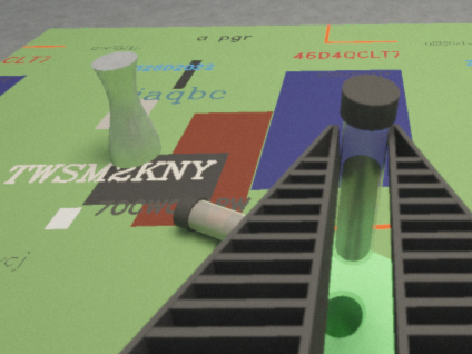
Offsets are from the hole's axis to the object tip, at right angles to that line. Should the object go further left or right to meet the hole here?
left

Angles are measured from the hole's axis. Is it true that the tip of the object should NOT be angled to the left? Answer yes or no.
yes
